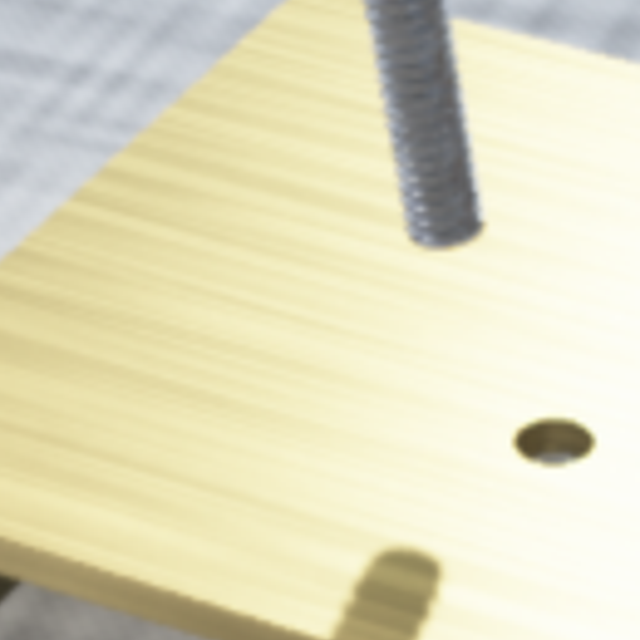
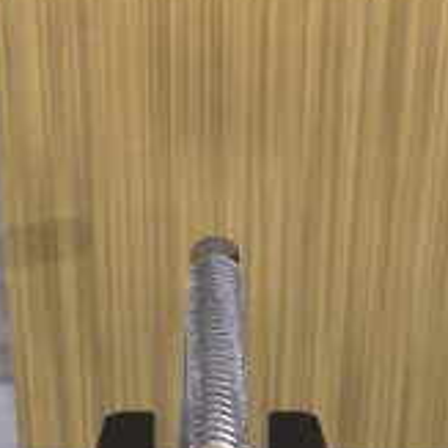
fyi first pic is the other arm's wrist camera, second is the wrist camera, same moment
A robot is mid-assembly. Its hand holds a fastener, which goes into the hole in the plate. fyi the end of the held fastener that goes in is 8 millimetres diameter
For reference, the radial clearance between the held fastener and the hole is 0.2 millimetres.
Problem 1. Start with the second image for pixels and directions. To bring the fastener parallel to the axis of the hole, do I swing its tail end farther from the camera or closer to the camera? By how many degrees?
farther, 7.6°
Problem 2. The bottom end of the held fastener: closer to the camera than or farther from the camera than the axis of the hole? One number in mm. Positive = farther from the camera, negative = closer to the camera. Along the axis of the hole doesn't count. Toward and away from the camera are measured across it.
-11.0
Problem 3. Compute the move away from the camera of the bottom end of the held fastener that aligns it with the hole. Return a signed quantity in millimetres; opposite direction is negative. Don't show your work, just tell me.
+11.0
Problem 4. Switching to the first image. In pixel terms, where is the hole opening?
(554, 441)
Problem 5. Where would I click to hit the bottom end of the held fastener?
(447, 231)
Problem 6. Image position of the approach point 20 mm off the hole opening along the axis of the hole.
(551, 272)
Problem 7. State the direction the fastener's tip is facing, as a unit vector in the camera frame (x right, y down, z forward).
[0.09, 0.78, 0.62]
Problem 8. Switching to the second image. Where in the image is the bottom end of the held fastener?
(215, 277)
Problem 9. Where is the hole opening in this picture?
(215, 256)
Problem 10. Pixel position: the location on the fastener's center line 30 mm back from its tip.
(213, 398)
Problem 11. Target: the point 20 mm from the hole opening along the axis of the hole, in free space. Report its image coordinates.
(215, 333)
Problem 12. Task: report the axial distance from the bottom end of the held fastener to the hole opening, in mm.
21.3 mm
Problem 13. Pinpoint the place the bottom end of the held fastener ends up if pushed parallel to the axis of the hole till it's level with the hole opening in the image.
(215, 200)
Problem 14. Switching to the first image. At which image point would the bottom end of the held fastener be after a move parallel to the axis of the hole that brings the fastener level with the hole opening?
(454, 413)
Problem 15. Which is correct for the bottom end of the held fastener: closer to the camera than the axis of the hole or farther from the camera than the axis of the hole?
farther
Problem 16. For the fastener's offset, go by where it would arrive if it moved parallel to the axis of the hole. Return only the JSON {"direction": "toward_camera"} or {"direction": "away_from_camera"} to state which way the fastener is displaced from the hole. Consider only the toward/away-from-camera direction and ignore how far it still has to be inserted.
{"direction": "away_from_camera"}
